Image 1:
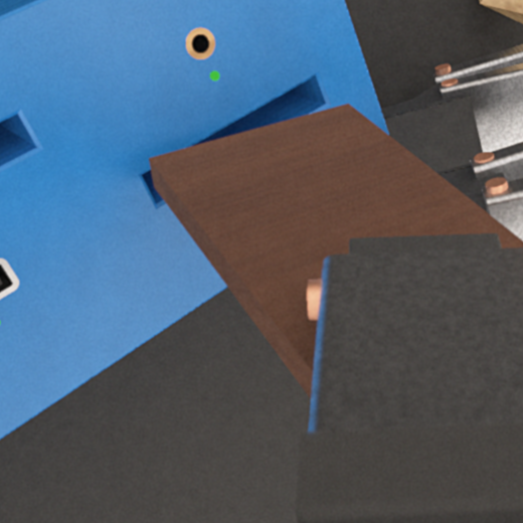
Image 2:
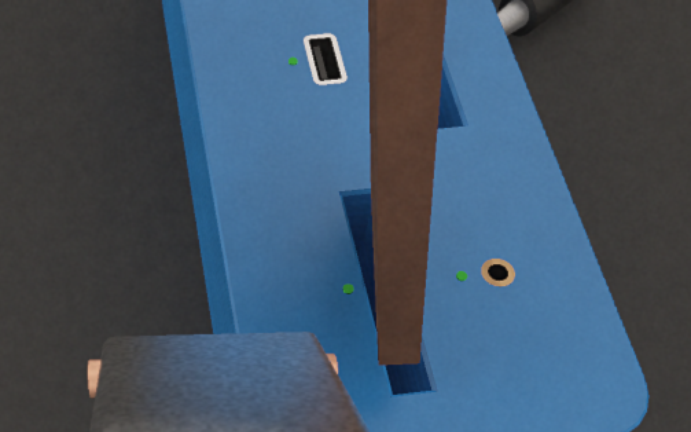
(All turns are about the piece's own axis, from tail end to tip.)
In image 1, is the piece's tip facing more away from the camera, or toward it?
away
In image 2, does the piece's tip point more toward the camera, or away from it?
away
